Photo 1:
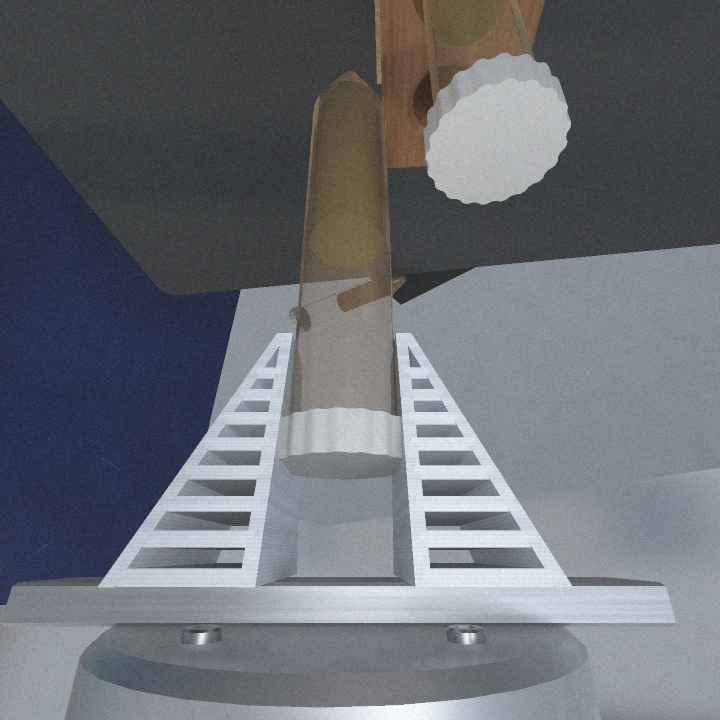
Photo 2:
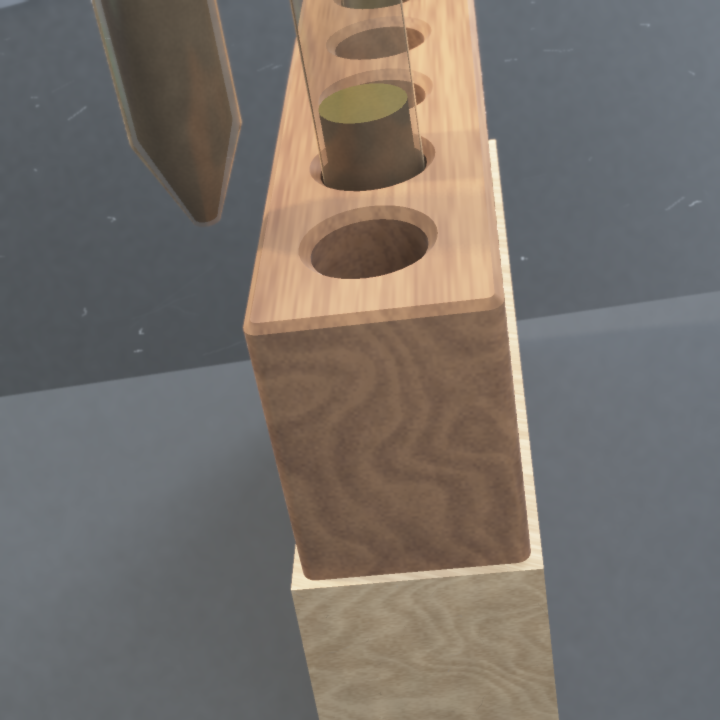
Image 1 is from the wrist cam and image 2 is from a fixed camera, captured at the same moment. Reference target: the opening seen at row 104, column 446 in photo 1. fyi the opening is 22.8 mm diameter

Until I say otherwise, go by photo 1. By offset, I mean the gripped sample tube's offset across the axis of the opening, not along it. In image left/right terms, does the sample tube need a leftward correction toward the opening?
No
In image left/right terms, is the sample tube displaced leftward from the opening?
Yes
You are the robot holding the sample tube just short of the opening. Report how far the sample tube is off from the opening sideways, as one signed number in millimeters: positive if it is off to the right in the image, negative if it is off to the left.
-31 mm
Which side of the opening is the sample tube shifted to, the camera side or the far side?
The camera side, 14 mm.
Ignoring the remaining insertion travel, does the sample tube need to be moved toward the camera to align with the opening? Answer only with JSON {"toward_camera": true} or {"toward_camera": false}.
{"toward_camera": false}
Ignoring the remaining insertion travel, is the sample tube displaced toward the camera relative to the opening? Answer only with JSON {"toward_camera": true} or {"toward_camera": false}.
{"toward_camera": true}
